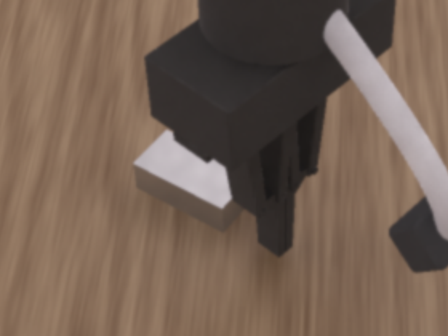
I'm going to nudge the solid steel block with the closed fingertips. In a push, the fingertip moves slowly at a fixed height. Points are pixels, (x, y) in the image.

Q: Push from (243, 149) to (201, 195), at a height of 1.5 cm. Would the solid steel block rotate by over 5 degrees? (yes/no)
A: yes
